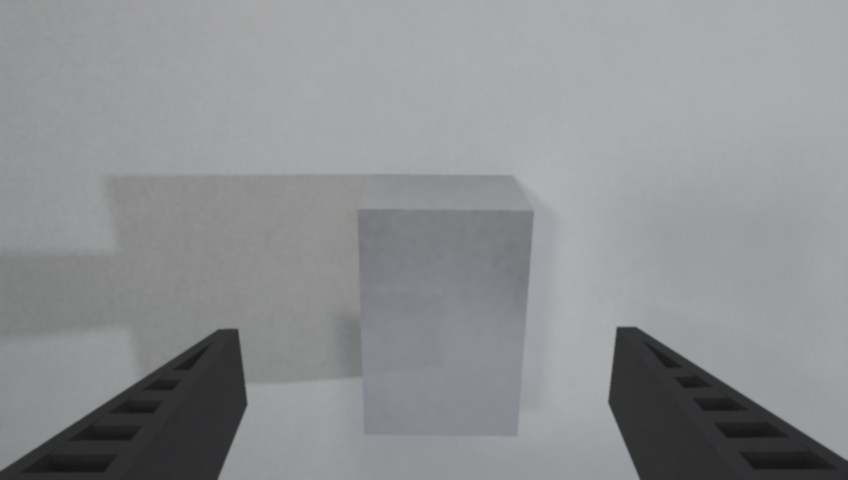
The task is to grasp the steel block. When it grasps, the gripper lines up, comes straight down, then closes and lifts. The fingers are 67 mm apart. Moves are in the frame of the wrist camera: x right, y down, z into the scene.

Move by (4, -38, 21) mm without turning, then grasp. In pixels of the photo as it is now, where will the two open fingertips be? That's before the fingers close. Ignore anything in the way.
(291, 173) and (600, 171)

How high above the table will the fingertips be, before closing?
12 mm

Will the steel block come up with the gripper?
Yes
